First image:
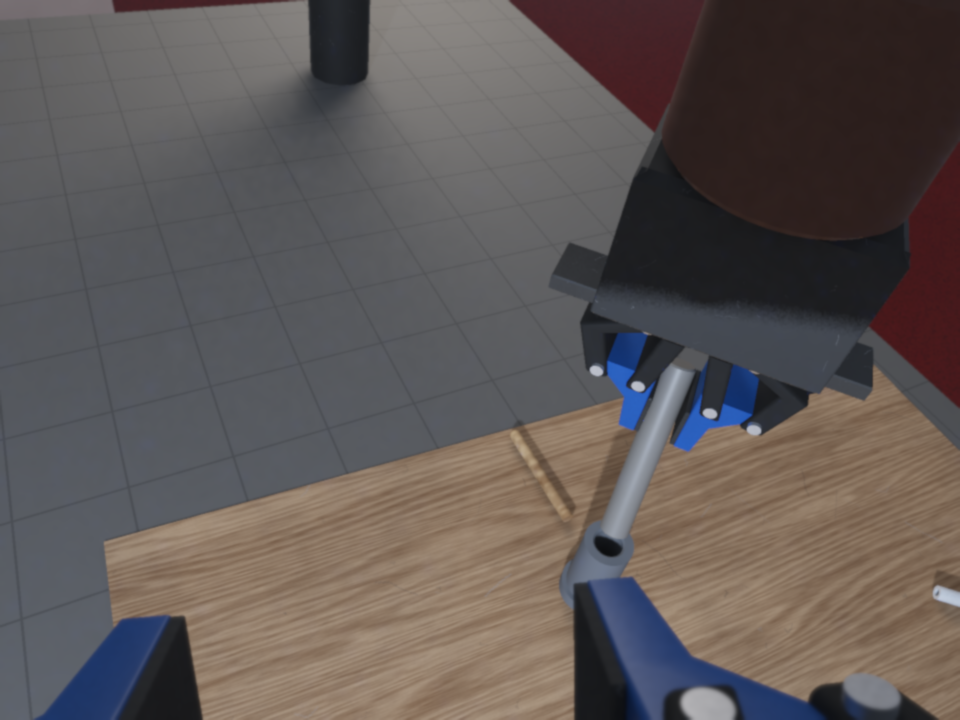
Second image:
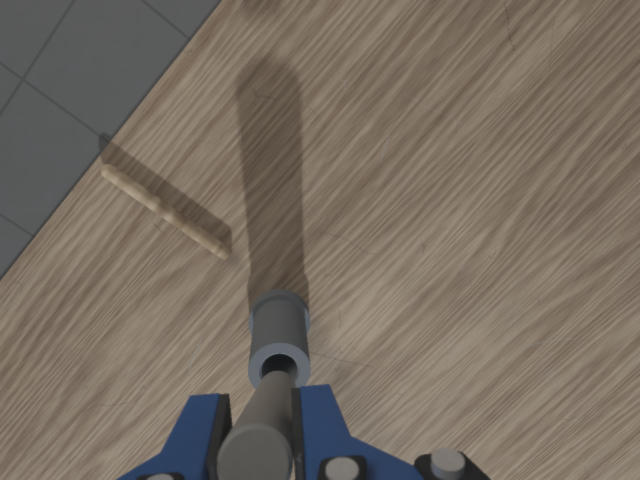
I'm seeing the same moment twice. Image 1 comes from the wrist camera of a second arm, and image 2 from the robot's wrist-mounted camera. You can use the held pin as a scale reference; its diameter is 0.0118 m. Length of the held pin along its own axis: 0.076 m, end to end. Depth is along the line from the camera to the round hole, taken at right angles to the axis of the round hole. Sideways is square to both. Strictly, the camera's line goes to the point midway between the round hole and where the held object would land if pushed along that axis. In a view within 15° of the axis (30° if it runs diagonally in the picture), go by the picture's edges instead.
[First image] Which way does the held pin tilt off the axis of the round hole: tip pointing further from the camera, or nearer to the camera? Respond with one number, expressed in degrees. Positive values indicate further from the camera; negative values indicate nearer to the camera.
-25
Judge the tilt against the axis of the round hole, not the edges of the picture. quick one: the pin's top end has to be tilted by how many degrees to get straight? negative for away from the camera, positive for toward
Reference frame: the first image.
+25°
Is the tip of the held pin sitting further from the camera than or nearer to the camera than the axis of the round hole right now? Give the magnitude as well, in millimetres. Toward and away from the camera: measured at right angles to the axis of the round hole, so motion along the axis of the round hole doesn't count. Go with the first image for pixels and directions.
Nearer, 1 mm
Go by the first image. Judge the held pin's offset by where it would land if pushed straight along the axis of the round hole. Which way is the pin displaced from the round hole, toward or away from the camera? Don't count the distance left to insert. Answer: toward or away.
toward
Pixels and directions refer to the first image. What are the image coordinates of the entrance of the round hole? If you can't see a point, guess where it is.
(609, 542)
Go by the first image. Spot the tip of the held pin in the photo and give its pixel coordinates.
(613, 530)
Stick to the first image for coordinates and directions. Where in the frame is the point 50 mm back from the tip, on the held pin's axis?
(656, 424)
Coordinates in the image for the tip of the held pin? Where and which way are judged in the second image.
(277, 389)
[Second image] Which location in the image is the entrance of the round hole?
(279, 371)
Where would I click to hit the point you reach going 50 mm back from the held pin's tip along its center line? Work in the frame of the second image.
(266, 426)
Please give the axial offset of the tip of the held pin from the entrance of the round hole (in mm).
10 mm
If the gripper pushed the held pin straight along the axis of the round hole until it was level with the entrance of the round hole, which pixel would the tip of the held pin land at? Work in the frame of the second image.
(277, 372)
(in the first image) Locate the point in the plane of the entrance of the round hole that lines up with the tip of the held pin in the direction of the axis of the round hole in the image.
(607, 543)
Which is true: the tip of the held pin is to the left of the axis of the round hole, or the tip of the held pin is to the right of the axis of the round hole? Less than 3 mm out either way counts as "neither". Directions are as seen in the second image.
neither
